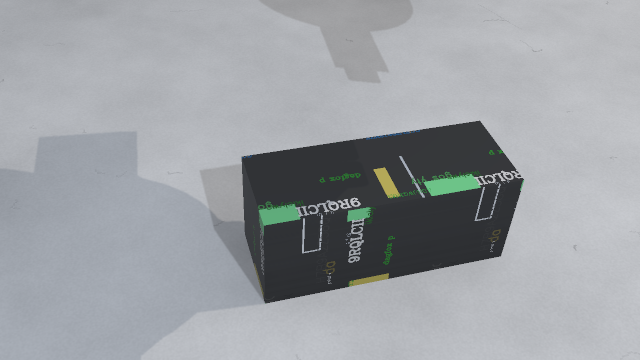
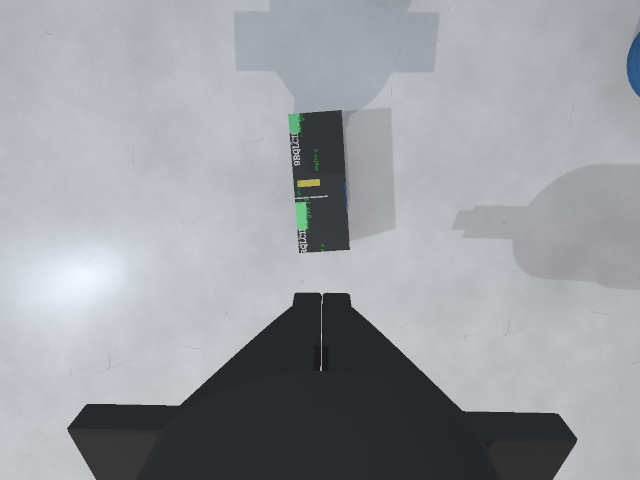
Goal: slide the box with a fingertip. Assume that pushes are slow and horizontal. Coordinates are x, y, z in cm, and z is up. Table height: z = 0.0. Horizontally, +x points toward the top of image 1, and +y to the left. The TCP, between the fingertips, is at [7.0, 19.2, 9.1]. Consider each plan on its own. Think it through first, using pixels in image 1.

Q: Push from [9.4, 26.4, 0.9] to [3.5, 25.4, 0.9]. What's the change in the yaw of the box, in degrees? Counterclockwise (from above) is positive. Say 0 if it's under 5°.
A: Center of mass: [376, 208]
Path: [294, 150] to [323, 281]
Looking along the push, its line passes 1.9 cm right of the center of mass.
Pushing on the right turns it counterclockwise.
Answer: 58

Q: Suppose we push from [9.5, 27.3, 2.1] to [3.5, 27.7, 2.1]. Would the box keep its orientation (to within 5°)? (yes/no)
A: Center of mass: [376, 208]
Path: [268, 119] to [242, 249]
Looking along the push, its line passes 3.7 cm right of the center of mass.
Pushing on the right turns it counterclockwise.
Answer: no

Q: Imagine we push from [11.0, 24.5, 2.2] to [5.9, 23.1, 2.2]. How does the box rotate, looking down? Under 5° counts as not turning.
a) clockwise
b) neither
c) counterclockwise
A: Center of mass: [376, 208]
Path: [349, 93] to [404, 193]
Looking along the push, its line passes 0.8 cm left of the center of mass.
Pushing on the left turns it clockwise.
Answer: a

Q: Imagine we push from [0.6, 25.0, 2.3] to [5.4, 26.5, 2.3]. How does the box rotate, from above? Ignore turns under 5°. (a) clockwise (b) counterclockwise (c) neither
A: Center of mass: [376, 208]
Path: [342, 338] to [290, 198]
Looking along the push, its line passes 2.6 cm left of the center of mass.
Pushing on the left turns it clockwise.
Answer: a
